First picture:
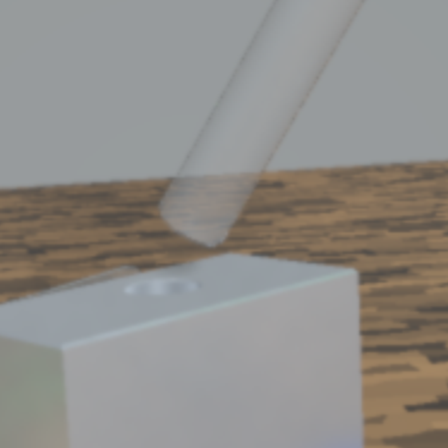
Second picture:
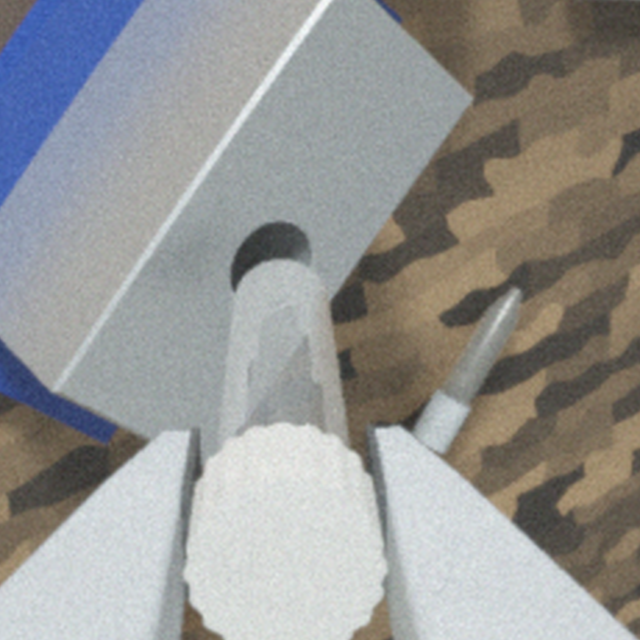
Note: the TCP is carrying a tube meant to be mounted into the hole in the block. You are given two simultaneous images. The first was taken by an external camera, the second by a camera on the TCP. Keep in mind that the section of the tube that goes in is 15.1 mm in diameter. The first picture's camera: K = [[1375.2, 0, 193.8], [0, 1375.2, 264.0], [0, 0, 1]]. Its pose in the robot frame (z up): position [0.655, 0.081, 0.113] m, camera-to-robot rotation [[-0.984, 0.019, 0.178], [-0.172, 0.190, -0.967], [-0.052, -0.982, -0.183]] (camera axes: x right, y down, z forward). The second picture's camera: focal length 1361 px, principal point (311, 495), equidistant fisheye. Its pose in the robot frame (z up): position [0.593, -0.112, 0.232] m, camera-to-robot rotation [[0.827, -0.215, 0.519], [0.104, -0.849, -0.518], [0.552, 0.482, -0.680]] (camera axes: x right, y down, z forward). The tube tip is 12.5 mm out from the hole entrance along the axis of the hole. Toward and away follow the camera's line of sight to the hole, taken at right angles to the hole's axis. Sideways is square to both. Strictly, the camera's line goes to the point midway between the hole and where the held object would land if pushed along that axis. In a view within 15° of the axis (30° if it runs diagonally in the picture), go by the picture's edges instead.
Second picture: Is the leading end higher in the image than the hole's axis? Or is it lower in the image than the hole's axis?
Lower

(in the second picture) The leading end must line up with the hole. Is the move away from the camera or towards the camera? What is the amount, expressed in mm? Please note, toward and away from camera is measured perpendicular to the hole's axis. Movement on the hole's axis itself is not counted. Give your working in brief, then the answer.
The second picture: leading end at (281, 304), hole at (272, 267)
The first picture: leading end at (189, 226), hole at (162, 286)
Let g be the gap along the axis, d the offset away from the second picture's camera, and s the offset downward in the second picture
s ≈ 4.2 mm
In the second picture it looks 4.5 mm out along the axis: 0.64 g + 0.77 d - 0.01 s = 4.5
In the first picture it looks 12.1 mm out along the axis: 0.98 g + 0.15 d + 0.13 s = 12.1
Solving: g = 12.5 mm, d = -4.5 mm
Answer: 4.5 mm away

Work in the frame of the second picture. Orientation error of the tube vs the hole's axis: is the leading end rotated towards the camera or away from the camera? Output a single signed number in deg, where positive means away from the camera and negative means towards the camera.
32
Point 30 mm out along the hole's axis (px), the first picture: (154, 144)
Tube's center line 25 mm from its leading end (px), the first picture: (246, 126)
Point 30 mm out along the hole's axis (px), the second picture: (377, 338)
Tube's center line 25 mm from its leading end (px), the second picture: (282, 349)
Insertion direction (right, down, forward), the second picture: [-0.55, -0.48, 0.68]
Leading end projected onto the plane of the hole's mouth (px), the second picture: (241, 275)
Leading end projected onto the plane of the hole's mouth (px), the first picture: (192, 285)
